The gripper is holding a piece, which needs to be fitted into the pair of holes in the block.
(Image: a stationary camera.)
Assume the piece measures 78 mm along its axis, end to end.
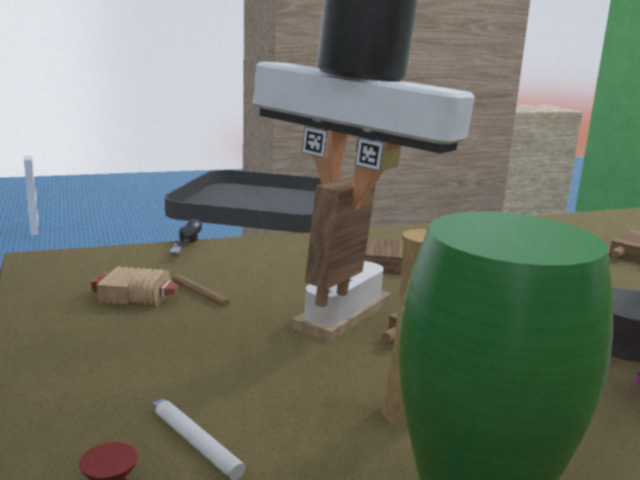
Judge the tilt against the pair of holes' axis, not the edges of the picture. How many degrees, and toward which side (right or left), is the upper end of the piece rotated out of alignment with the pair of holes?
4° to the right

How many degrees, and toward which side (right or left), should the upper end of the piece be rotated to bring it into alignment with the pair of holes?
4° to the left

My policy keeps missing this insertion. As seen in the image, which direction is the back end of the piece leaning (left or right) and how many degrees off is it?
Right, 4 degrees

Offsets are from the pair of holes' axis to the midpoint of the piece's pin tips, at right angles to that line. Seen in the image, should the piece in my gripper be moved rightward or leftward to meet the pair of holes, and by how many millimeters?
Rightward, 3.2 mm

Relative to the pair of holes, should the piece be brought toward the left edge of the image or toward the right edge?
It should be brought toward the right edge.

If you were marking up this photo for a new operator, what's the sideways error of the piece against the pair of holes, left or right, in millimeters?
Left, 3.2 mm

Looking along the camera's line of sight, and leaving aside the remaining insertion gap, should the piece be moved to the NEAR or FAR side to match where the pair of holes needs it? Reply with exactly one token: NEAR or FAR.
FAR

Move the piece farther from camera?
Yes

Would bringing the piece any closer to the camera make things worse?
Yes
